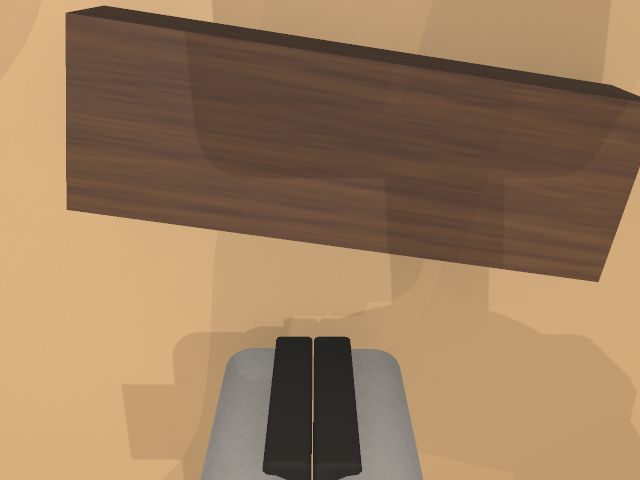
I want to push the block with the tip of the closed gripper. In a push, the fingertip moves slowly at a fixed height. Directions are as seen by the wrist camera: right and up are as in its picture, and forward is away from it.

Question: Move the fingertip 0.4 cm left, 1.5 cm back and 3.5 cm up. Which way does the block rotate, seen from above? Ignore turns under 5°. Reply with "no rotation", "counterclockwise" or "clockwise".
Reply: clockwise
